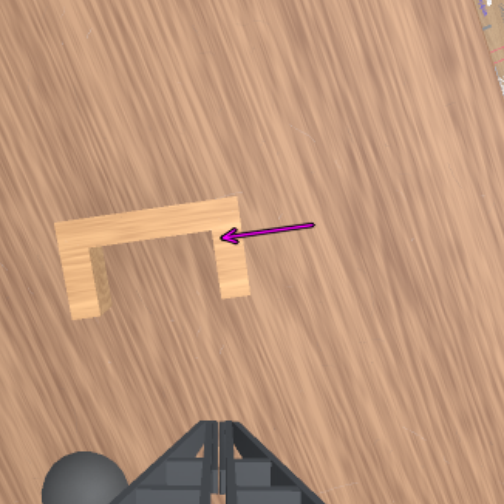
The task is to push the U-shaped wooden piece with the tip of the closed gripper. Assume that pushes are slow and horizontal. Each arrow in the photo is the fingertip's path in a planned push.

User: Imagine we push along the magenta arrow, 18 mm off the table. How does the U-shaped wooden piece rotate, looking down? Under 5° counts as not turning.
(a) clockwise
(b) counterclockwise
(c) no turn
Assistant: c
